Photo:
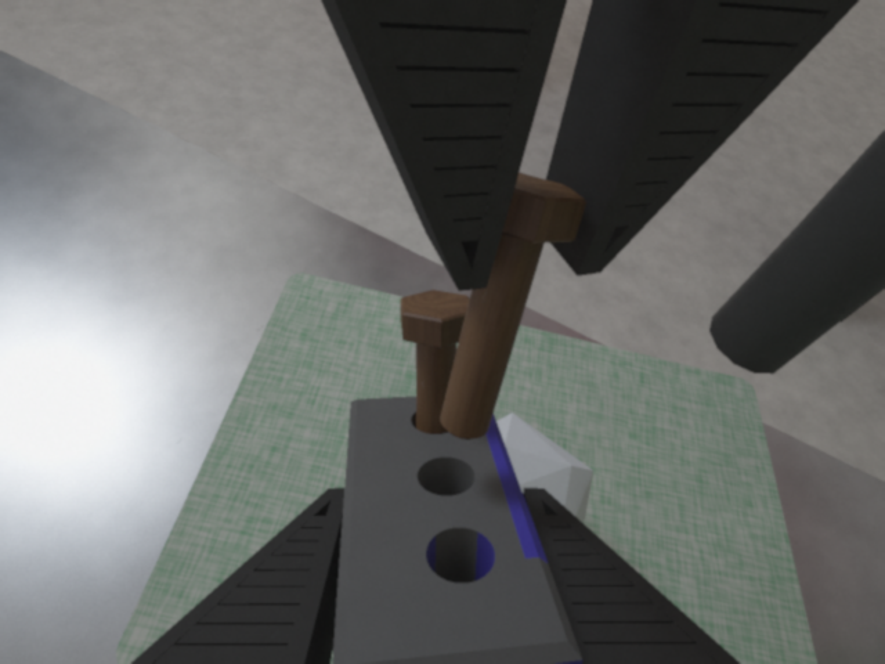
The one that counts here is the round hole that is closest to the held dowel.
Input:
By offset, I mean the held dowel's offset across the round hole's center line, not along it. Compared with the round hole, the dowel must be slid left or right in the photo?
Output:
Left

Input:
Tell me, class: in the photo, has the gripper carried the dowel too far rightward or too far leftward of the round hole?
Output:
It has carried it too far rightward.

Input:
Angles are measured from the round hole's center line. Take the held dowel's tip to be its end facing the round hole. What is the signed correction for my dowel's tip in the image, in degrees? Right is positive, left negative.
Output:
11°

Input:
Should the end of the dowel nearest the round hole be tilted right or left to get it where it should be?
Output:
right

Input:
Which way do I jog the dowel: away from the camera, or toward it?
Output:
away

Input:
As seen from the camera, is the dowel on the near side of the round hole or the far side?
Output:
near
